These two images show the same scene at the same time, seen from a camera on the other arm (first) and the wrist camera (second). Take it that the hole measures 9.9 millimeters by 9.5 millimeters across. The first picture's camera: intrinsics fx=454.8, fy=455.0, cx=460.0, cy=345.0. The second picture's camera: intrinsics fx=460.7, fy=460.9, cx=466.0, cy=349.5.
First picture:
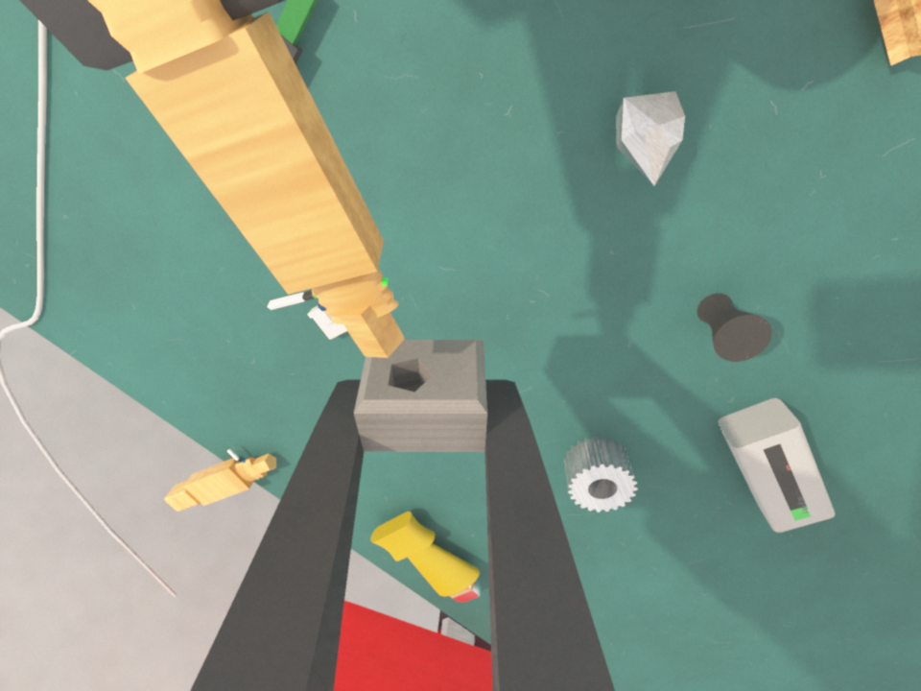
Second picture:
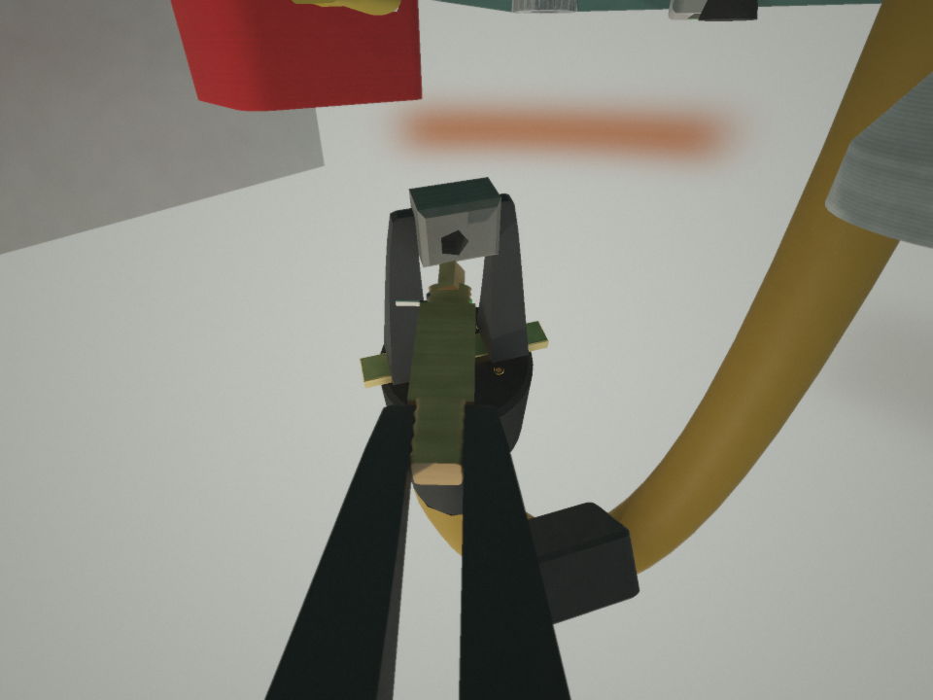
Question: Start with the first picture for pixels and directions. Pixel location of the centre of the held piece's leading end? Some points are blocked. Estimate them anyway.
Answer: (384, 343)
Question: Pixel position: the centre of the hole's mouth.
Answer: (409, 374)
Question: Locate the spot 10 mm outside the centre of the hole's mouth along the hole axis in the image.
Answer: (405, 341)
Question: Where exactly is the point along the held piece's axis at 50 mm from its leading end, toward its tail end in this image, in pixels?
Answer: (214, 68)
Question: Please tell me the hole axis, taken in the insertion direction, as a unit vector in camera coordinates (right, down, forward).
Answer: [0.00, 0.72, 0.70]
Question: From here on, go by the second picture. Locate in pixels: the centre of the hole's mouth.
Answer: (454, 243)
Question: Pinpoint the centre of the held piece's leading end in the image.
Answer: (451, 270)
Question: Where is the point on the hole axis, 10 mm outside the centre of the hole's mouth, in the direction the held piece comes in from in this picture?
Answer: (462, 261)
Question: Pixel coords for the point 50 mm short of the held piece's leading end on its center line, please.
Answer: (442, 401)
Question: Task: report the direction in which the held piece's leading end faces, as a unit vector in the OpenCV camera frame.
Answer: [0.02, -0.76, 0.65]
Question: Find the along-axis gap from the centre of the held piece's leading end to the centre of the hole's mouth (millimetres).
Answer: 11.0 mm
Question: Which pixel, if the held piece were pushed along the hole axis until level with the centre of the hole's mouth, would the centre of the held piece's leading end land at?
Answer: (442, 250)
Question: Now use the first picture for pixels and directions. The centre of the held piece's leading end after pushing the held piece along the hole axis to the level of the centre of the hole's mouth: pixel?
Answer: (390, 381)
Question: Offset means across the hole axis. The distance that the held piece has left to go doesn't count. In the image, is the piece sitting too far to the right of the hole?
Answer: No
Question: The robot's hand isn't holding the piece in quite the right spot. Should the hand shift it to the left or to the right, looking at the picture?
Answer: It should shift it to the right.
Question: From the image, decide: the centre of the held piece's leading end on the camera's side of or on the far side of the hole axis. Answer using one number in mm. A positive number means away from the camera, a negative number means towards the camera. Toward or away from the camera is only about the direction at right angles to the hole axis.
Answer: -1.1
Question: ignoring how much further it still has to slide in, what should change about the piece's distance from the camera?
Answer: make it farther
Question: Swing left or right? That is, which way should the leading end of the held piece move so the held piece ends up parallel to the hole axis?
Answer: Left
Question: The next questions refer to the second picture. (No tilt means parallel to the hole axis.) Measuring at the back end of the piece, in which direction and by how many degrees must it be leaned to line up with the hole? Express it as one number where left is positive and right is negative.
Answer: -17°
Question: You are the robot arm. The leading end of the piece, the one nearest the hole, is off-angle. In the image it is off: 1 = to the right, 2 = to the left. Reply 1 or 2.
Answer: 1
